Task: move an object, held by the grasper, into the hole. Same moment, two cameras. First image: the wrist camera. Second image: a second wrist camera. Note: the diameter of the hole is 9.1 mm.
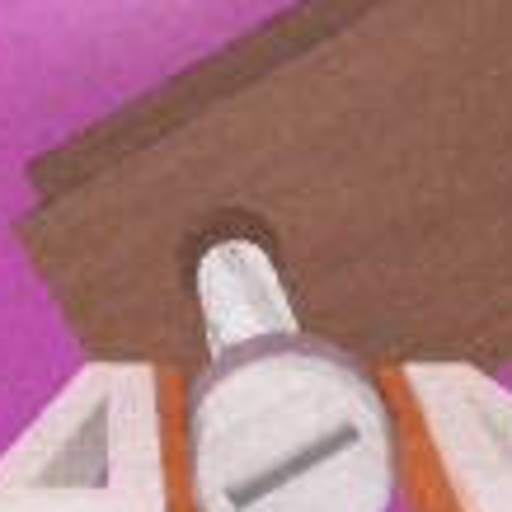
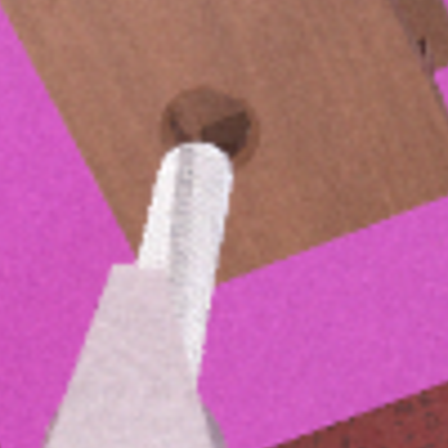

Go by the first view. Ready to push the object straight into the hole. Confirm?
Yes. It's lined up and straight, so slide it straight in.
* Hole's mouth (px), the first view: [229, 260]
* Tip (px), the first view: [234, 277]
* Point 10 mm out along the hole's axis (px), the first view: [236, 282]
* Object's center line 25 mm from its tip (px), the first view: [256, 345]
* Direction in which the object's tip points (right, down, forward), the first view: [0.00, -0.08, 1.00]
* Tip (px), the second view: [196, 172]
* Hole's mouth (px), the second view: [209, 131]
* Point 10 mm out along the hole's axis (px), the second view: [200, 174]
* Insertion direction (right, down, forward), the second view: [0.03, -0.27, 0.96]
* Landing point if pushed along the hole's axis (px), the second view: [205, 132]
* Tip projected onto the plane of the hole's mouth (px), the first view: [228, 256]
